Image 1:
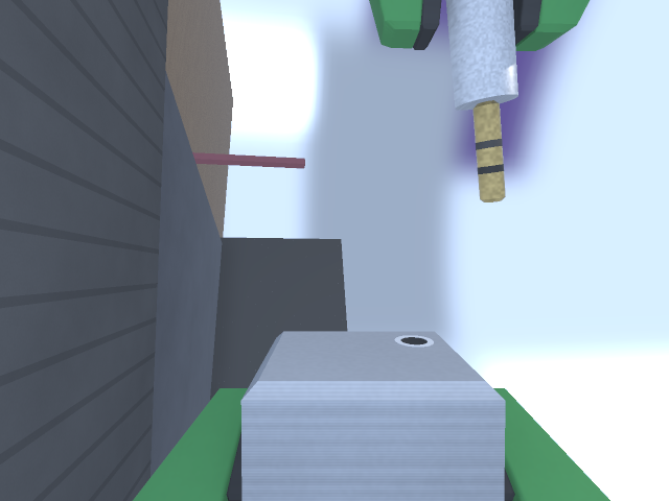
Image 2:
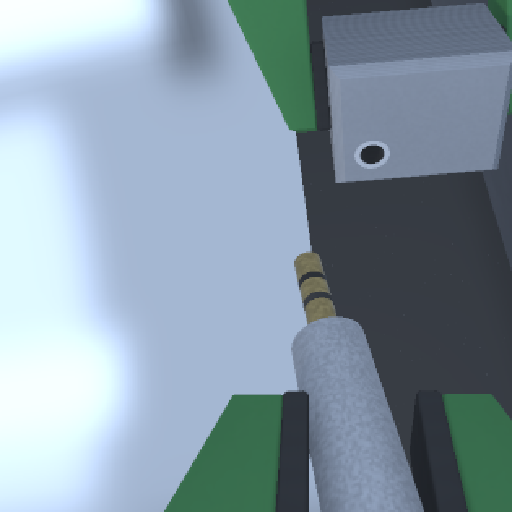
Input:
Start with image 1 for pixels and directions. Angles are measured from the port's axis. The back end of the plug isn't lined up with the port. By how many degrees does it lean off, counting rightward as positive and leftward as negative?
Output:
-5°
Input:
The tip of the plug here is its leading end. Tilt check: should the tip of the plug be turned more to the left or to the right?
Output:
left
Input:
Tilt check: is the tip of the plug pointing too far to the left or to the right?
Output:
right
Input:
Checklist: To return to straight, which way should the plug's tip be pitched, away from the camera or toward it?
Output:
The tip should be pitched 10° toward the camera.
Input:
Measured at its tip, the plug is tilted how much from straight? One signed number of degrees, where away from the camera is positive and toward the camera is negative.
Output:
+10°
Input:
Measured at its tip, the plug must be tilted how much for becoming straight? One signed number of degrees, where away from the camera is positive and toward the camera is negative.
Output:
-10°
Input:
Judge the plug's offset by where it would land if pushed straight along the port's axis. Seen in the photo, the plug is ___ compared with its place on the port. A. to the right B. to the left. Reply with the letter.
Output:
A
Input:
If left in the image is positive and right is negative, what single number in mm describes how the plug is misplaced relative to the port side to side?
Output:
-10.9 mm
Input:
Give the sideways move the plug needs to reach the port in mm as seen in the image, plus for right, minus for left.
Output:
-10.9 mm
